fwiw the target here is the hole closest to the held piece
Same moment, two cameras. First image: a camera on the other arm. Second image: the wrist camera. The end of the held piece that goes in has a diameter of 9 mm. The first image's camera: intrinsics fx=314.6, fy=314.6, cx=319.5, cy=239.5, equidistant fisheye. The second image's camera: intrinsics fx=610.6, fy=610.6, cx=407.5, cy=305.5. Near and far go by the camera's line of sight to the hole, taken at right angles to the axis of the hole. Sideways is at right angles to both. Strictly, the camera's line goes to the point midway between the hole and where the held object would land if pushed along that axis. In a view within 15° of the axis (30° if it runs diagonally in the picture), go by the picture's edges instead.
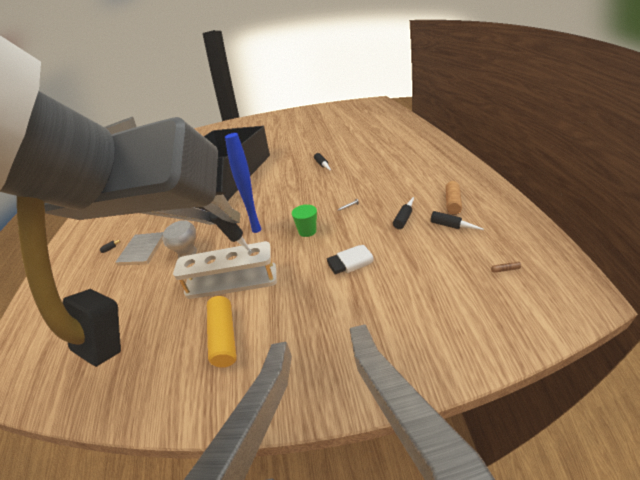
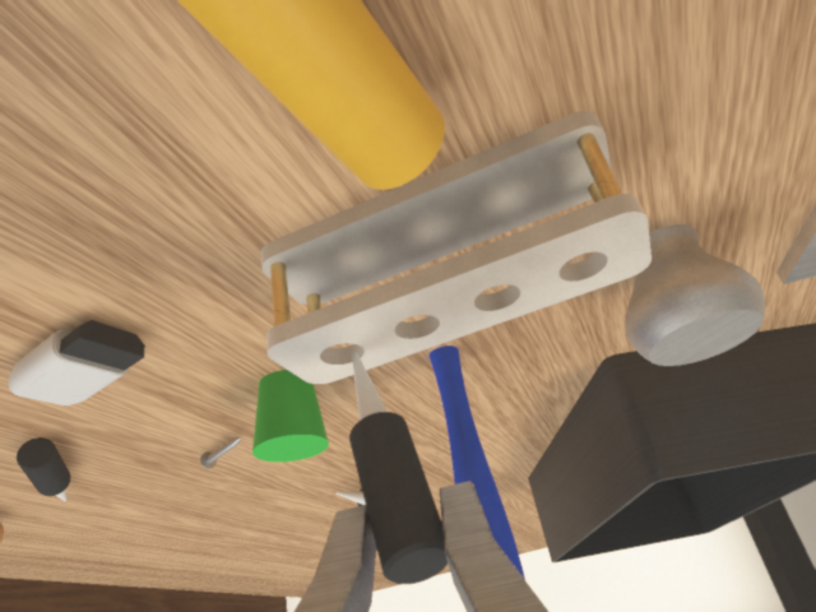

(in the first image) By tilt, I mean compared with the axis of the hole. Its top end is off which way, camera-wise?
Toward the camera.

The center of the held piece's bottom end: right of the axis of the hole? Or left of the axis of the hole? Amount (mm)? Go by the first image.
left, 3.2 mm

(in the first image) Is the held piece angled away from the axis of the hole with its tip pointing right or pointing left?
right

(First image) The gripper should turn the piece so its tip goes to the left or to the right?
So the tip goes to the left.

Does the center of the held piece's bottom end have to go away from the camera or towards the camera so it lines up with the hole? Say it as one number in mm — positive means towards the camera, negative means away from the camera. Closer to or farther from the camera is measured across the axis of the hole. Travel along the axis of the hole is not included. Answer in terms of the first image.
2.0
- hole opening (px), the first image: [253, 251]
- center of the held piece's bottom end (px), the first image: [250, 251]
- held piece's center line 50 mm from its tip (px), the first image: [227, 225]
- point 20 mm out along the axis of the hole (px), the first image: [249, 237]
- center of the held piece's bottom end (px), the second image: [354, 353]
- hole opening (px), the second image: [342, 354]
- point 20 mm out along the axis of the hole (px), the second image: [350, 415]
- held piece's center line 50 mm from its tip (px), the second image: [395, 487]
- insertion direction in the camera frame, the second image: [-0.18, -0.84, 0.52]
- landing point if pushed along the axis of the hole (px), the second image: [354, 352]
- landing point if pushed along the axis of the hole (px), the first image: [250, 251]

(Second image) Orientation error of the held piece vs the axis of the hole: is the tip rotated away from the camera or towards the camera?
away

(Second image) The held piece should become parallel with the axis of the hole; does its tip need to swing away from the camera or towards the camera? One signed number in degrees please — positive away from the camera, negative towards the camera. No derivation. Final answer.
-19.4
